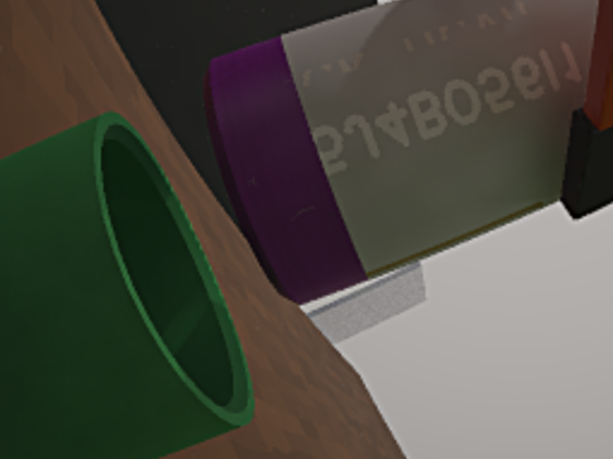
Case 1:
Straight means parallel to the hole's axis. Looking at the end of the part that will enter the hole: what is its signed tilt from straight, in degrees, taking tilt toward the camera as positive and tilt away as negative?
-3°
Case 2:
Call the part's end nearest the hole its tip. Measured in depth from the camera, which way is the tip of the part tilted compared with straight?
Away from the camera
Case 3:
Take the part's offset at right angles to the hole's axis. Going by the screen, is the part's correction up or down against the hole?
The correction is down on the screen.
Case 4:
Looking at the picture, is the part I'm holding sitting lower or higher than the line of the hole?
higher
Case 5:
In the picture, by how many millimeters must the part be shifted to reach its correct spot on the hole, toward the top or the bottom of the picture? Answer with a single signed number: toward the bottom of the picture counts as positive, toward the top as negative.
+8.5 mm
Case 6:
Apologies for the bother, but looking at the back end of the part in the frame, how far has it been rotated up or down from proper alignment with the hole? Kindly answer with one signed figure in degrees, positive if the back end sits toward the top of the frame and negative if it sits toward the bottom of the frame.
-4°
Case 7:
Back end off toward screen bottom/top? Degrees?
Toward screen bottom, 4°
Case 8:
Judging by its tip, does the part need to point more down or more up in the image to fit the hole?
down
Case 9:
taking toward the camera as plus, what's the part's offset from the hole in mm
-5.2 mm
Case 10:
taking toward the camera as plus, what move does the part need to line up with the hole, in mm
+5.2 mm
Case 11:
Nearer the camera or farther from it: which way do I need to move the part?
Nearer the camera.
